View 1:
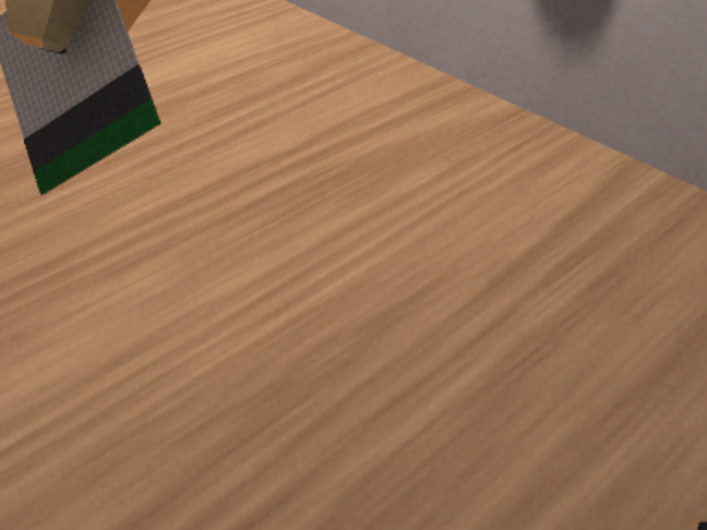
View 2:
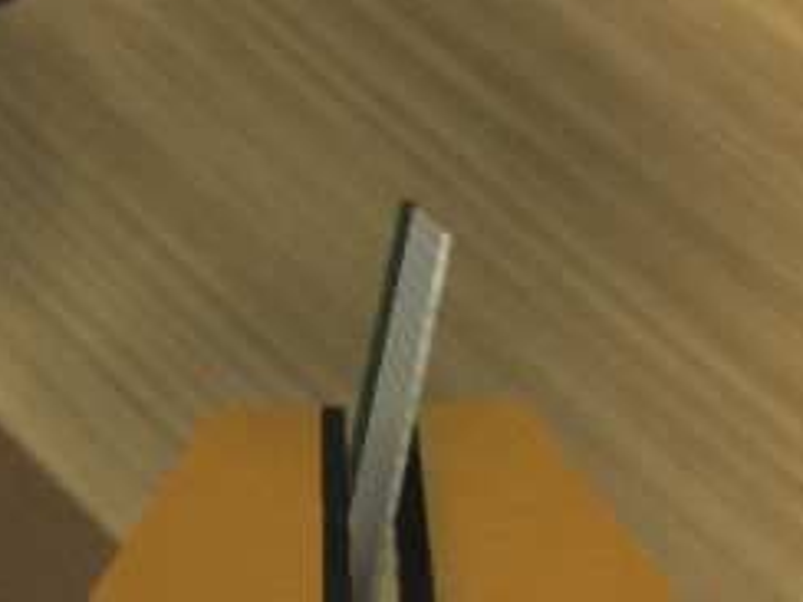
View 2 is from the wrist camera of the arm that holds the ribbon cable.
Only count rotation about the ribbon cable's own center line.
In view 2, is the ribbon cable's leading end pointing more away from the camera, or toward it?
away
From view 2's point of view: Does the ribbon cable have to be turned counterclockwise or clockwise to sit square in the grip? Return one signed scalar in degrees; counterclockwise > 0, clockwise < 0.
15
